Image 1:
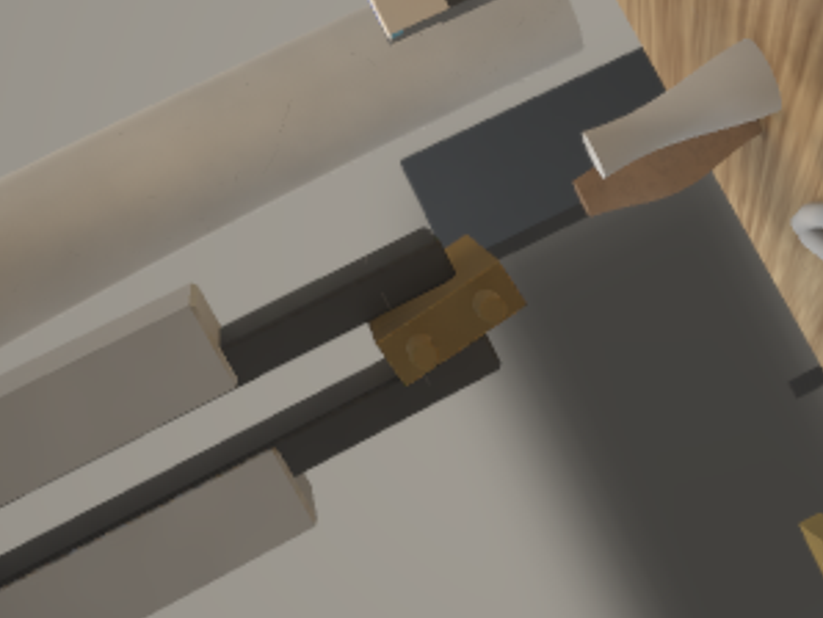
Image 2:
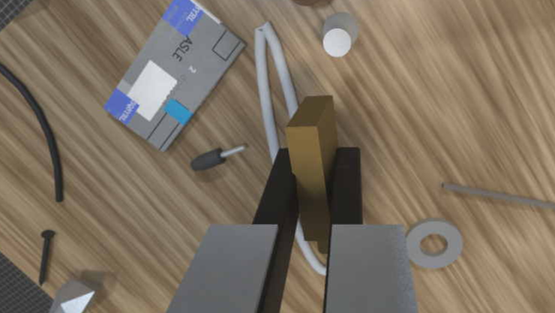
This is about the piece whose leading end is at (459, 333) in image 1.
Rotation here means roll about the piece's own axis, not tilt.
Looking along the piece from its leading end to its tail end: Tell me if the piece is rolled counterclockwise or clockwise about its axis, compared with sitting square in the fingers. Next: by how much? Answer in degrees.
counterclockwise, 7°
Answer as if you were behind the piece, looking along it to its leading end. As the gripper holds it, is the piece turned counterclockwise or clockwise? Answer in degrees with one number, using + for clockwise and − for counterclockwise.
+7
